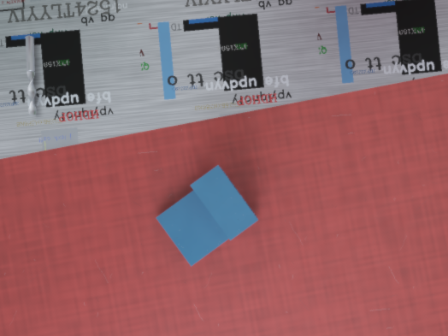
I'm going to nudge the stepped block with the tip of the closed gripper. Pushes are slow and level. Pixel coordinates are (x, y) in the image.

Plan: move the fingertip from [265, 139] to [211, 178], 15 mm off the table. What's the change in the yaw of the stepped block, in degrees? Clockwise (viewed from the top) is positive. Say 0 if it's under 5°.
-29
